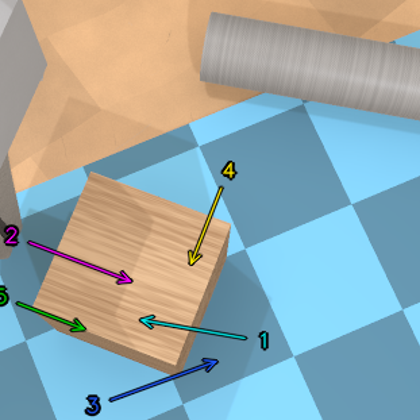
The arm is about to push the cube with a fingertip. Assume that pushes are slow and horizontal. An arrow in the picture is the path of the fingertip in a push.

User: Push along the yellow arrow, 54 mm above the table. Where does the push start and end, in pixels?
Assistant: From (221, 187) to (191, 263)

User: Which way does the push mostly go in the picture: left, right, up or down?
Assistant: down

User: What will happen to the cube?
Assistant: It slides, and turns clockwise by about 25° (seen from above).
